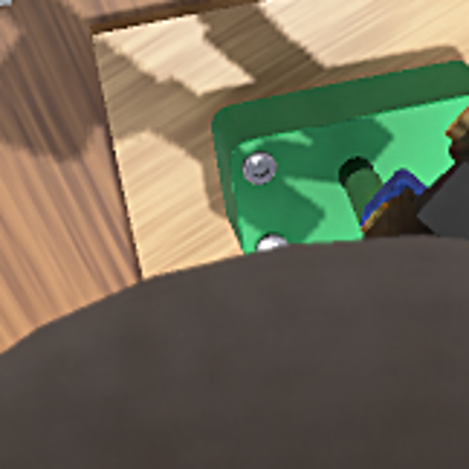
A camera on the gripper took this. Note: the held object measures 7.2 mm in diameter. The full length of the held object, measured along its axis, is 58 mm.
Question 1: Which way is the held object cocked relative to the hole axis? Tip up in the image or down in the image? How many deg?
Unclear from this view: probably between 32° up and 1° up. A closer look or another angle would help.
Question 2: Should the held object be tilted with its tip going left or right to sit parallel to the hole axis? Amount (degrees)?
Hard to tell from this view: probably between 28° left and 1° right. A closer look or another angle would help.
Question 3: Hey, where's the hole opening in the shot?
(356, 174)
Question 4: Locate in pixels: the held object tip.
(363, 185)
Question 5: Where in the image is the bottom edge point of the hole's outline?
(356, 191)
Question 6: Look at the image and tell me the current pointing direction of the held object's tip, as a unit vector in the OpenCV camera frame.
[-0.22, -0.52, 0.83]
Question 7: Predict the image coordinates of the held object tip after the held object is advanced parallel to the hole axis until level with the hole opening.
(353, 172)
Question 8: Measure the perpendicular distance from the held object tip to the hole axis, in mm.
1
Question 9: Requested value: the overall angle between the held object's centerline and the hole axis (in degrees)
7
